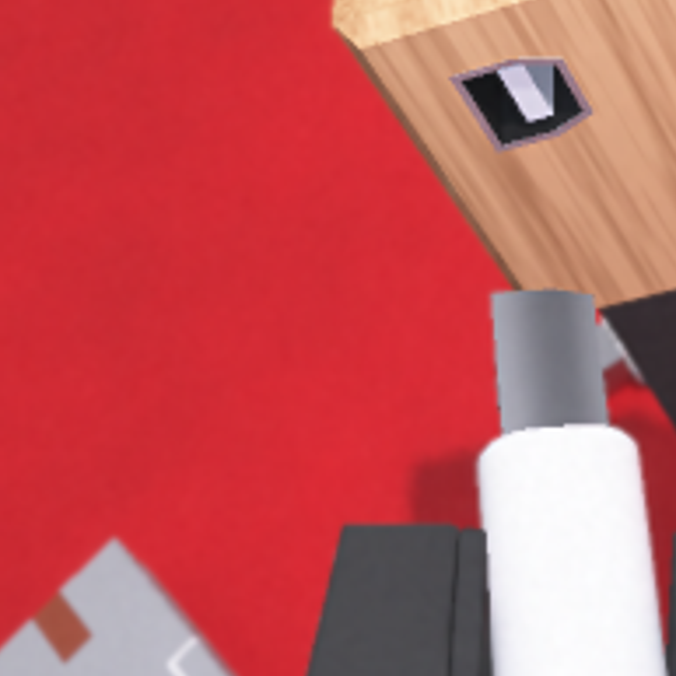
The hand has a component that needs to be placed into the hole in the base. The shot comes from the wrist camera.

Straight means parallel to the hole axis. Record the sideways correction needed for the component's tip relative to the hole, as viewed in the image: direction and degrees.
Right, 5°
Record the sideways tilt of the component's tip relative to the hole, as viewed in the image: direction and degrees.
Left, 5°
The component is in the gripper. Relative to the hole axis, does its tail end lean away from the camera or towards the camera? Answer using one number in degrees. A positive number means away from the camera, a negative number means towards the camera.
4
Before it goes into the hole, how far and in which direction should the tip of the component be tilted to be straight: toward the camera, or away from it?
4° away from the camera
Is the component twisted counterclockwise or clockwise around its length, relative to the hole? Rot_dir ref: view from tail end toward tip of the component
clockwise
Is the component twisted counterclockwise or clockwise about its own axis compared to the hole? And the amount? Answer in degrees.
clockwise, 22 degrees
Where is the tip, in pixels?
[542, 317]
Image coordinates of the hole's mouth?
[525, 100]
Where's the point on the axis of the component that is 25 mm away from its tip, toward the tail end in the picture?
[575, 654]
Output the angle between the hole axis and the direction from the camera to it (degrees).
48 degrees
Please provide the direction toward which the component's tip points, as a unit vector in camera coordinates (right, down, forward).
[-0.09, -0.72, 0.69]
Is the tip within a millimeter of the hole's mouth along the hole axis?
no
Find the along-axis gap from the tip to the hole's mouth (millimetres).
21.4 mm
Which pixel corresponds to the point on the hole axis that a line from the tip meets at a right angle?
[525, 318]
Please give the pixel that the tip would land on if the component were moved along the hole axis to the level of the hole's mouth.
[540, 99]
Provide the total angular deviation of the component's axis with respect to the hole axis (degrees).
6 degrees
